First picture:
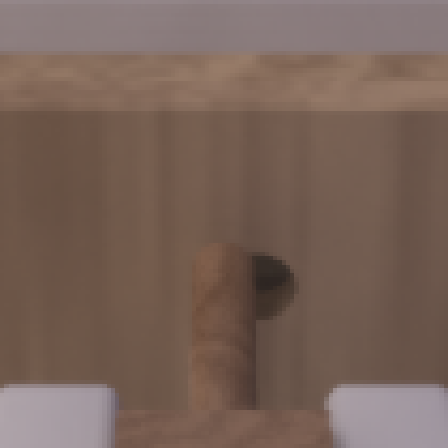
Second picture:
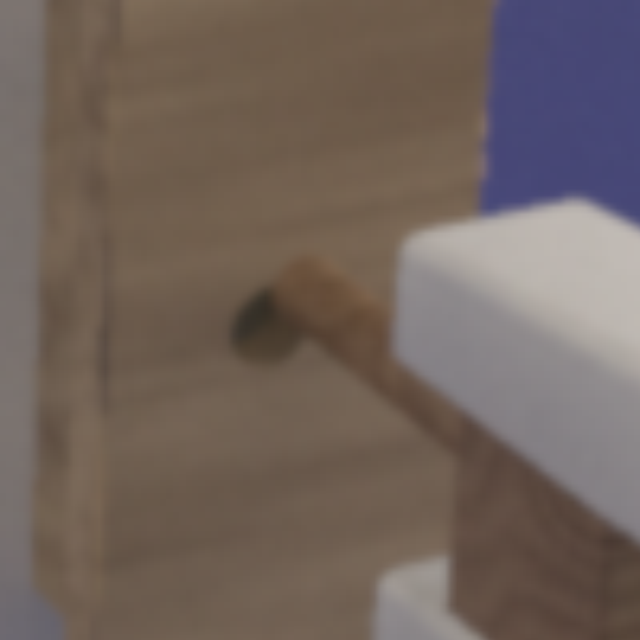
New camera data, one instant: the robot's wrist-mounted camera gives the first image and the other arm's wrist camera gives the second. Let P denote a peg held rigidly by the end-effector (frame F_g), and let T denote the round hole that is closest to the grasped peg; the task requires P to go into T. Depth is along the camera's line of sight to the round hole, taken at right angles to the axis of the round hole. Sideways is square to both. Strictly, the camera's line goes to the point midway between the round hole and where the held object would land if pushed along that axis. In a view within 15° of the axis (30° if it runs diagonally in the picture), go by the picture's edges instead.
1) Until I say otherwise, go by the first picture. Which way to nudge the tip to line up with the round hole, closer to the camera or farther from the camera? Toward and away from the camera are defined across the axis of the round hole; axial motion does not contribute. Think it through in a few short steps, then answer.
The first picture: tip at [223, 268], round hole at [257, 287]
The second picture: tip at [303, 287], round hole at [271, 326]
Let g be the gap along the axis, d the offset away from the first picture's camera, and s the offset to the right in the first picture
s ≈ -2.4 mm
In the first picture it looks -1.3 mm out along the axis: 0.52 g + 0.85 d + 0.01 s = -1.3
In the second picture it looks 0.0 mm out along the axis: 0.64 g - 0.55 d + 0.54 s = 0.0
Solving: g = 0.5 mm, d = -1.8 mm
=> Farther
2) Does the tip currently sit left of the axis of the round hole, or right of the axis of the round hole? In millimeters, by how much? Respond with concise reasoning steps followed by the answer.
Tip at [223, 268], round hole at [257, 287]
Gap along the axis ≈ 0.5 mm
Pushed straight in, it lands at [223, 265]
Its miss has a component of 34.0 px left
Scale that way ≈ 14.3 px/mm
Offset = 34.0 / 14.3 = 2.4 mm
=> Left, 2.4 mm
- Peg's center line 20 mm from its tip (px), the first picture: [223, 433]
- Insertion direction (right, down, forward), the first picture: [0.00, -0.44, 0.90]
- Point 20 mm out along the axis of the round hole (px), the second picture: [451, 472]
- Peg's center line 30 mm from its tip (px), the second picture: [588, 511]
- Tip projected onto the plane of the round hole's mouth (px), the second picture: [299, 284]
